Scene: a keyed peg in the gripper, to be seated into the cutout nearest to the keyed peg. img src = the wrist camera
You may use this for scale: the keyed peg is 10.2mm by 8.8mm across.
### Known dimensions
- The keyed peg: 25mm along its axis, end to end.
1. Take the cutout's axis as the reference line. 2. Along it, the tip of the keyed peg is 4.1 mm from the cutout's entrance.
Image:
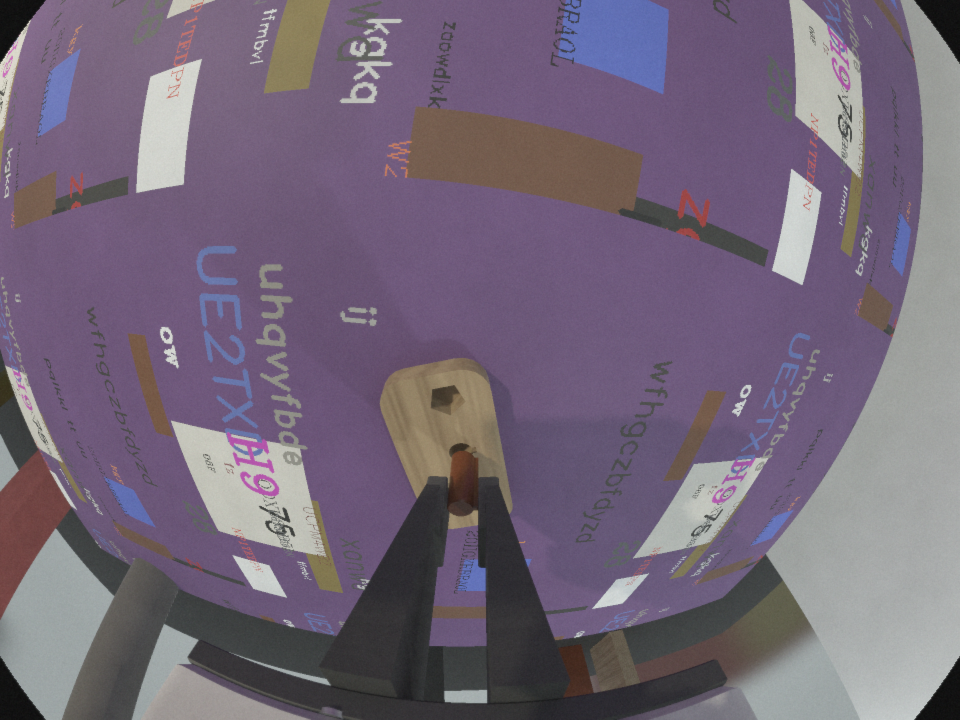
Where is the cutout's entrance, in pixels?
(461, 452)
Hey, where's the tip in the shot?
(463, 458)
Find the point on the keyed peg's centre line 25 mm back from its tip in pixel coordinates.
(460, 509)
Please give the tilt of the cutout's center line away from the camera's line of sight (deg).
40°
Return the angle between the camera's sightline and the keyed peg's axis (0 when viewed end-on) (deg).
42°
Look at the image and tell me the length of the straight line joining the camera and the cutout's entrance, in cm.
13.8 cm
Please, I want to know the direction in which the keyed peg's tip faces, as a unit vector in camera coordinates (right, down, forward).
[0.00, -0.44, 0.90]
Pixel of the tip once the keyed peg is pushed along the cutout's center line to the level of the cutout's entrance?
(462, 451)
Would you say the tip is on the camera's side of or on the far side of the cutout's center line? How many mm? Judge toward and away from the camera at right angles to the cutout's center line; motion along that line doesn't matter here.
Camera's side, 0.3 mm
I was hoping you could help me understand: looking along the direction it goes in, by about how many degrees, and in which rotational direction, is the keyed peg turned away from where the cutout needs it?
10° clockwise
